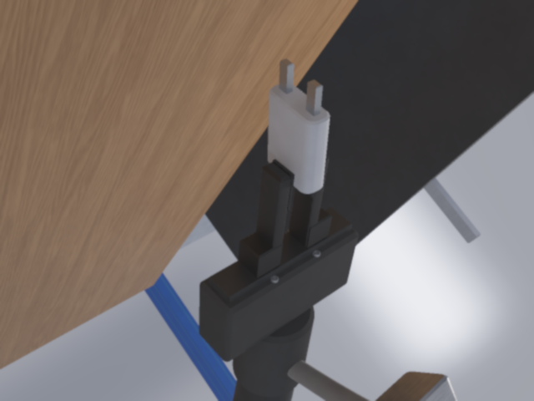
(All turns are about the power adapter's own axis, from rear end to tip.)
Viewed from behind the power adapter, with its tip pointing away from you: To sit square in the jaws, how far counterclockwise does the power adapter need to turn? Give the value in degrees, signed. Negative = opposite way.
-5.0
